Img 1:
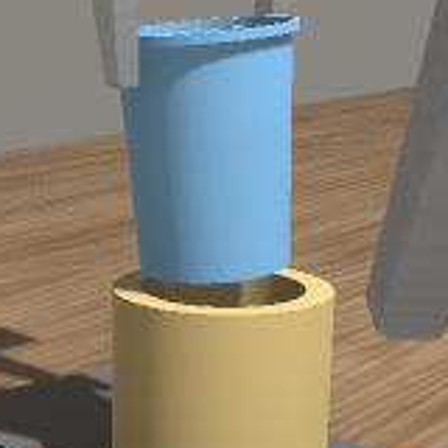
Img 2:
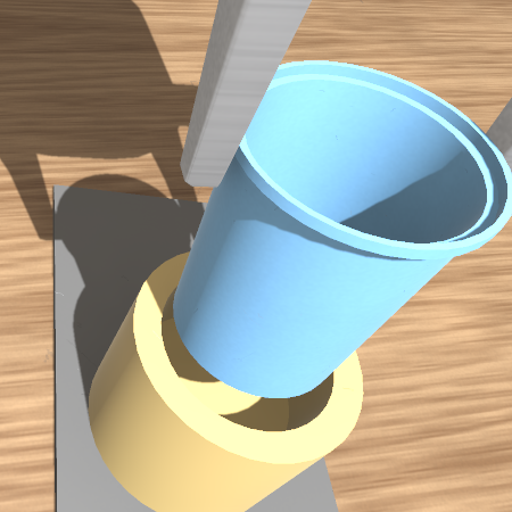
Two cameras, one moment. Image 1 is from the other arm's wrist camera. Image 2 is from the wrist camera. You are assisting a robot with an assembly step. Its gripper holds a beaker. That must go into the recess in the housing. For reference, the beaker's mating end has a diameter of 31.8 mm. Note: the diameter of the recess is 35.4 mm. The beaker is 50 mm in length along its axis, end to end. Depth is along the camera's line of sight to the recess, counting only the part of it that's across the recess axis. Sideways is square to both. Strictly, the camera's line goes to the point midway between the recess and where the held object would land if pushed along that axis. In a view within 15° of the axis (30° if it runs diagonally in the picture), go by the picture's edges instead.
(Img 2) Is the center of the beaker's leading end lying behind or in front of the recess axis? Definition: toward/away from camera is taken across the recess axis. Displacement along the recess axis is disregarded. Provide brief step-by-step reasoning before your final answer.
Img 2: tip at (252,322), recess at (246,344)
Img 1: tip at (213,264), recess at (221,286)
Let g be the gap along the axis, d the offset away from img 2's camera, and s the offset to the right in img 2
s ≈ -1.8 mm
In img 2 it looks 4.1 mm out along the axis: 0.61 g + 0.79 d + 0.01 s = 4.1
In img 1 it looks 4.8 mm out along the axis: 0.97 g + 0.24 d + 0.01 s = 4.8
Solving: g = 4.5 mm, d = 1.7 mm
Final answer: Behind
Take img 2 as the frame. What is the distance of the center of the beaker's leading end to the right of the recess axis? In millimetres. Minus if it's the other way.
-1.8
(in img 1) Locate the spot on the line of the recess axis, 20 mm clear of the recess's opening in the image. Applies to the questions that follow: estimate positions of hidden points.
(224,194)
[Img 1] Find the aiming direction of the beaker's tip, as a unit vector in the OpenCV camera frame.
[0.09, 0.96, 0.26]
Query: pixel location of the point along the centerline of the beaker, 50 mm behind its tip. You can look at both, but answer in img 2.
(366,144)
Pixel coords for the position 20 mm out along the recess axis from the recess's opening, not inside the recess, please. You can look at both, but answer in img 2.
(290,293)
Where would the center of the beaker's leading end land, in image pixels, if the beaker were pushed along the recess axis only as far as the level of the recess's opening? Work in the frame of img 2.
(243,333)
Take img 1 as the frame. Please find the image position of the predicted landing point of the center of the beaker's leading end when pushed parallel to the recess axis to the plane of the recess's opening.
(213,284)
